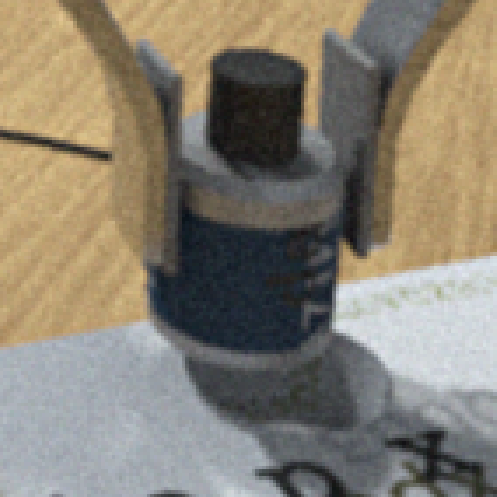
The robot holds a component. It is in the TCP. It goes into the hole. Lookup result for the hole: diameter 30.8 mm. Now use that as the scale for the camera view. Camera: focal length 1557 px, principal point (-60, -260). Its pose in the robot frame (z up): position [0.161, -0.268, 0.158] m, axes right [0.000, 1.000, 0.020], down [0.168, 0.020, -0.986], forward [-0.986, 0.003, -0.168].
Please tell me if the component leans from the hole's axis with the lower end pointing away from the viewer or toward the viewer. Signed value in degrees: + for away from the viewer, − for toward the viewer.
2

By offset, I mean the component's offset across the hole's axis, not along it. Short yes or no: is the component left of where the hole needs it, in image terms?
Yes

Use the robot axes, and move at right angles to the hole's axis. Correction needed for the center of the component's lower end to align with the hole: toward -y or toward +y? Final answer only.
+y

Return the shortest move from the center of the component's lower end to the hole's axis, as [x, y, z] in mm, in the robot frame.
[1.0, 7.8, 0.0]

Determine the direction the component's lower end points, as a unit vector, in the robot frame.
[-0.04, -0.02, -1.00]

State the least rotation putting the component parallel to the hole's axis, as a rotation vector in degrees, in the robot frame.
[1, -2, 0]

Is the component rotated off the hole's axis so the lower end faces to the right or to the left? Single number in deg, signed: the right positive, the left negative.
-1
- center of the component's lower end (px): (236, 326)
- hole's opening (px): (287, 370)
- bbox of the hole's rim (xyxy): [184, 315, 394, 432]
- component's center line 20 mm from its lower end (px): (247, 203)
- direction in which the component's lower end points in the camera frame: [-0.04, 0.98, 0.20]
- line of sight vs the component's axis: 59°
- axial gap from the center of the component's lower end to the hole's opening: 6.4 mm
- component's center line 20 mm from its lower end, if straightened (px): (243, 201)
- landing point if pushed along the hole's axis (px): (234, 365)
